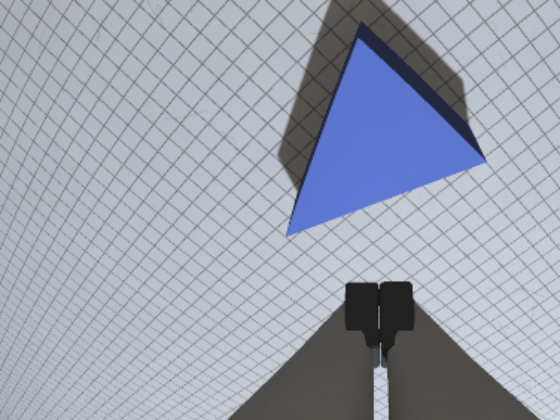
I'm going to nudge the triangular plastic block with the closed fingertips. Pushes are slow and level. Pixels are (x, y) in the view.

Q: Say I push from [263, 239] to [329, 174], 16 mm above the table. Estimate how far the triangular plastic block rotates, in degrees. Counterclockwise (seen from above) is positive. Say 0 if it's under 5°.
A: 0
